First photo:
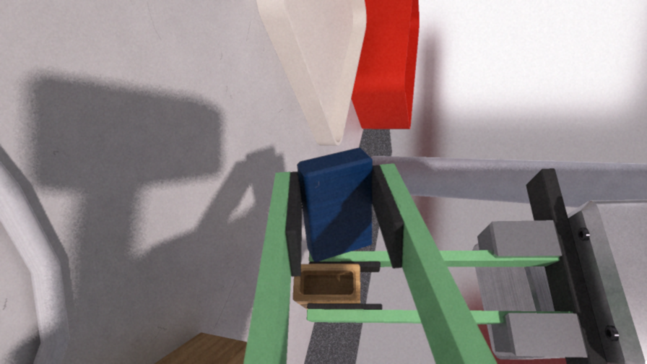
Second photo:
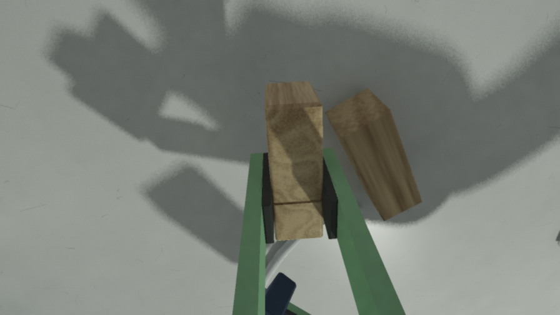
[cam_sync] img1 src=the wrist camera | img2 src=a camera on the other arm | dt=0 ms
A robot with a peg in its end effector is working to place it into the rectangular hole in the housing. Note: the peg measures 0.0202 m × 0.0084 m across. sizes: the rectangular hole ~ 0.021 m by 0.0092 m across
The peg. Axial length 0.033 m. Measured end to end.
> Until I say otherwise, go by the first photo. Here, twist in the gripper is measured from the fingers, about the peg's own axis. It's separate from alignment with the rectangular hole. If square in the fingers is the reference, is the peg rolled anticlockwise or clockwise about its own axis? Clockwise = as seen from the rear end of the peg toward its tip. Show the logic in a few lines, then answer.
Across its tip, its midline runs from (312, 255) to (365, 238)
Square in the fingers, that would run from (311, 249) to (368, 244)
So it's rolled about 17° anticlockwise
Final answer: anticlockwise
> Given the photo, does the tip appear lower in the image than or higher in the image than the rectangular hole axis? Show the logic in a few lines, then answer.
Tip at (339, 246), rectangular hole at (326, 282)
Gap along the axis ≈ 28.3 mm
Pushed straight in, it lands at (343, 264)
Its miss has a component of 17.7 px toward the top of the picture
Scale that way ≈ 2.6 px/mm
Offset = 17.7 / 2.6 = 6.8 mm
Final answer: higher
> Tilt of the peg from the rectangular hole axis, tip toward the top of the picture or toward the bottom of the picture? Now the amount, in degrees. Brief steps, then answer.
Tip at (339, 246)
30 mm back along its center line: (334, 167)
If it were straight, that would be at (334, 217)
The difference has a component of 56.6 px toward the top of the picture
At about 3.49 px/mm, that's 56.6 / 3.49 = 16.2 mm
Its rear end leans asin(16.2 / 30) = 33° that way, so its tip points toward the bottom of the picture
Final answer: down, 33 degrees
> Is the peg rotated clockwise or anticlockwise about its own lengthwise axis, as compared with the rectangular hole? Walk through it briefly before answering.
Across its tip, its midline runs from (312, 255) to (365, 238)
Matched to the rectangular hole, that would run from (311, 246) to (368, 246)
So it's rolled about 24° anticlockwise
Final answer: anticlockwise
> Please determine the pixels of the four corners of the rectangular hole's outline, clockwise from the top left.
(300, 270), (353, 270), (353, 294), (299, 294)
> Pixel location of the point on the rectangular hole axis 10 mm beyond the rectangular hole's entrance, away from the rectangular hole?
(324, 277)
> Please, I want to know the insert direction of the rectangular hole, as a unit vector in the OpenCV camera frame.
[0.08, 0.41, 0.91]
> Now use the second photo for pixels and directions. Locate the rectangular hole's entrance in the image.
(296, 213)
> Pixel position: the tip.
(280, 292)
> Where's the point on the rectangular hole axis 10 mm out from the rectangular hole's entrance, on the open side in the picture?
(297, 237)
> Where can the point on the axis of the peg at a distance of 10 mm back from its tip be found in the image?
(267, 310)
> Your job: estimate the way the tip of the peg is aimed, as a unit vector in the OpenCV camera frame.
[0.49, -0.80, -0.35]
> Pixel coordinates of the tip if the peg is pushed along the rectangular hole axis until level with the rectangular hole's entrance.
(275, 227)
